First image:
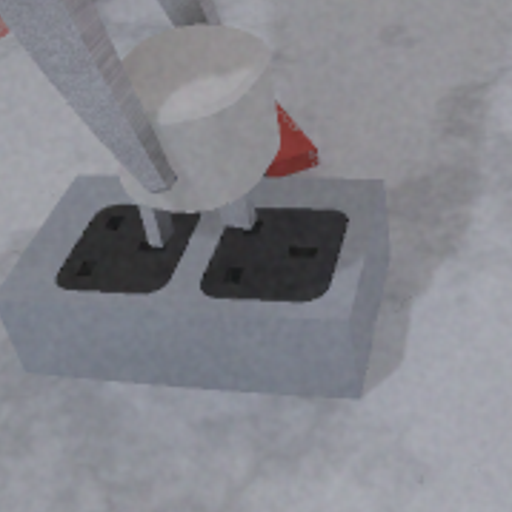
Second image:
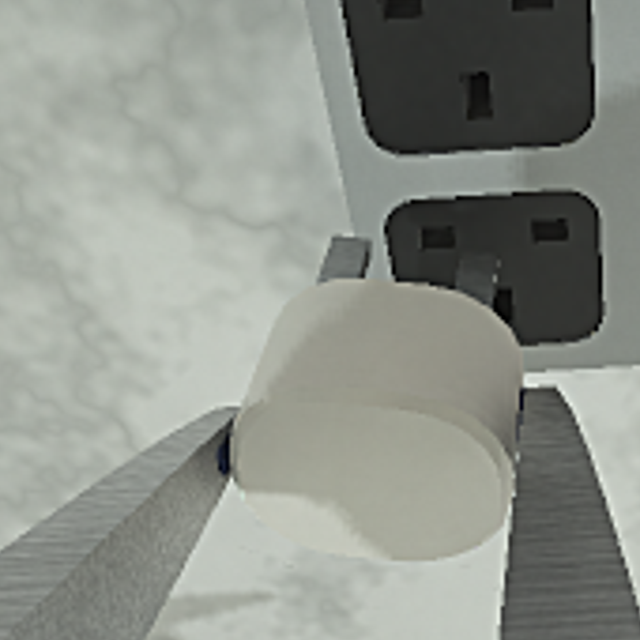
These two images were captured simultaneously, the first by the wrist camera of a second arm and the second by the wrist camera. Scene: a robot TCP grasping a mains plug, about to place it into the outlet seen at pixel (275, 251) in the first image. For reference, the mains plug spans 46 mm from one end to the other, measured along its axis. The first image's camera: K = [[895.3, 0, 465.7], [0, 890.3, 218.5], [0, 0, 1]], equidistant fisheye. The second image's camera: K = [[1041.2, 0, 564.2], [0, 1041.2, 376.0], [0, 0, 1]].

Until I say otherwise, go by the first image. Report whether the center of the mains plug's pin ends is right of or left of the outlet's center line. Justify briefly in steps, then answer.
Tip at [213, 218], outlet at [275, 251]
Gap along the axis ≈ 20.9 mm
Pushed straight in, it lands at [227, 280]
Its miss has a component of 53.0 px left
Scale that way ≈ 3.61 px/mm
Offset = 53.0 / 3.61 = 14.7 mm
=> left
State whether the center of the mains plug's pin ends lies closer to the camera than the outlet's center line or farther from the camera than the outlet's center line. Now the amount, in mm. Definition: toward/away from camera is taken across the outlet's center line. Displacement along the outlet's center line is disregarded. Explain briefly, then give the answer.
The first image: tip at [213, 218], outlet at [275, 251]
The second image: tip at [415, 296], outlet at [497, 275]
Let g be the gap along the axis, d the offset away from the first image's camera, and s the offset to the right in the first image
s ≈ -14.7 mm
In the first image it looks 11.2 mm out along the axis: 0.8 g + 0.6 d + 0.02 s = 11.2
In the second image it looks -14.5 mm across the axis (right is positive): 0.88 d + 0.48 s = -14.5
Solving: g = 20.7 mm, d = -8.5 mm
=> 8.5 mm closer
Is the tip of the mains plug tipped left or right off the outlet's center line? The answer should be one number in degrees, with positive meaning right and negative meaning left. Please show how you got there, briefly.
Tip at [213, 218]
30 mm back along its center line: [194, 122]
If it were straight, that would be at [191, 117]
The difference has a component of 1.7 px right
At about 4.17 px/mm, that's 1.7 / 4.17 = 0.4 mm
Its tail end leans asin(0.4 / 30) = 1° that way, so its tip points left
=> -1
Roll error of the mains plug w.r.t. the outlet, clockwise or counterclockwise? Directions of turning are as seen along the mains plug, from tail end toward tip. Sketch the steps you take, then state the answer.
Across its tip, its midline runs from [175, 211] to [253, 226]
Matched to the outlet, that would run from [172, 215] to [256, 221]
So it's rolled about 10° clockwise
=> clockwise
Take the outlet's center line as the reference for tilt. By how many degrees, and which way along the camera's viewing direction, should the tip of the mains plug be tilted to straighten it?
5° toward the camera
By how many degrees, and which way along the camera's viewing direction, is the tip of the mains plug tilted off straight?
5° away from the camera
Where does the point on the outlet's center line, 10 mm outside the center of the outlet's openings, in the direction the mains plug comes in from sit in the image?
[270, 222]
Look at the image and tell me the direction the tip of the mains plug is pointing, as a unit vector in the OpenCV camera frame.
[-0.02, 0.76, 0.65]
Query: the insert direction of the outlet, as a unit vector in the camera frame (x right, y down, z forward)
[0.02, 0.81, 0.59]
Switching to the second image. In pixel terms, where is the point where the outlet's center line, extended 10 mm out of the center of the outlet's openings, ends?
[497, 303]
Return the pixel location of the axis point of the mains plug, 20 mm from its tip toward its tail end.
[398, 370]
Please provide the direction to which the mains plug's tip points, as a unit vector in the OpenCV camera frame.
[0.04, -0.66, 0.75]
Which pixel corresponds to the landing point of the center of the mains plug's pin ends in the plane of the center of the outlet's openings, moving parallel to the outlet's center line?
[423, 234]
